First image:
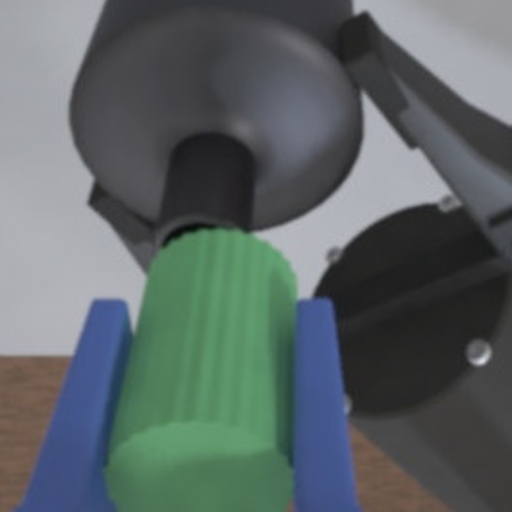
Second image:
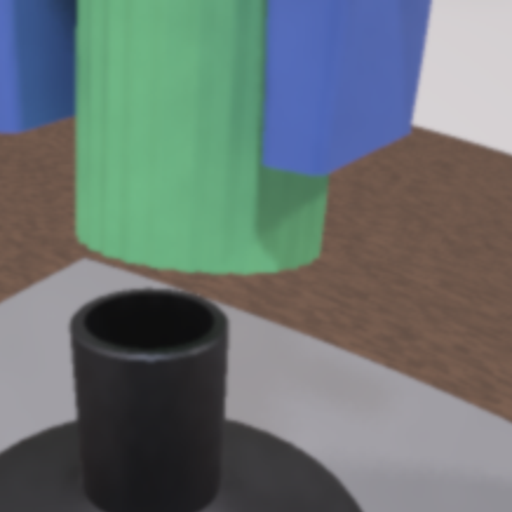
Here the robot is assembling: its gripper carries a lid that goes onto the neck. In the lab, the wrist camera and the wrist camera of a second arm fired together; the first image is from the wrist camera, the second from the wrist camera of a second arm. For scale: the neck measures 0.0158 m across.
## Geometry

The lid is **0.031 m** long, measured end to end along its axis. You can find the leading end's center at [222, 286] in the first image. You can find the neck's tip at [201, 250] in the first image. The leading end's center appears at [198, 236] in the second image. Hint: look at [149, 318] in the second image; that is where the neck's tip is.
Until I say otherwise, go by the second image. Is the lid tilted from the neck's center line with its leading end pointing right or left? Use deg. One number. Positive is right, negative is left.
-3.0
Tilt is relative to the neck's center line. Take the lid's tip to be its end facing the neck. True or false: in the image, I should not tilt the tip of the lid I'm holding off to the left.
True
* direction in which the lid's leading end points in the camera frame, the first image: [0.00, -0.49, 0.87]
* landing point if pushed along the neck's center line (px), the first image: [226, 241]
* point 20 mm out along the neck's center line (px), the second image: [144, 120]
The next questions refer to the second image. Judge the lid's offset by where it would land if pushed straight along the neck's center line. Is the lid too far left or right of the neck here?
right
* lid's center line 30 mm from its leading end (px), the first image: [201, 474]
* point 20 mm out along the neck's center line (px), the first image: [187, 360]
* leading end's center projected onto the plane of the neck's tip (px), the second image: [197, 320]
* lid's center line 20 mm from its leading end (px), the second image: [210, 23]
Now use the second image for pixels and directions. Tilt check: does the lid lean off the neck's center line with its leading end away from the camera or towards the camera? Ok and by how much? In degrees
towards, 4.7°
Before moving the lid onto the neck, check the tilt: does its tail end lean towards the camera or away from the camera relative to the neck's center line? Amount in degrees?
away, 4.7°
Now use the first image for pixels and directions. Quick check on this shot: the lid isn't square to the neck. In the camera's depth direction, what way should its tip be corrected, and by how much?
Toward the camera, 5.5°
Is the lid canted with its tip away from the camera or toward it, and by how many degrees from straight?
Tip away from the camera, 5.5°
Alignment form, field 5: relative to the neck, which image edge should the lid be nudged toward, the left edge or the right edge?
Left edge
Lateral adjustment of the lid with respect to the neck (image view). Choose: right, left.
Left
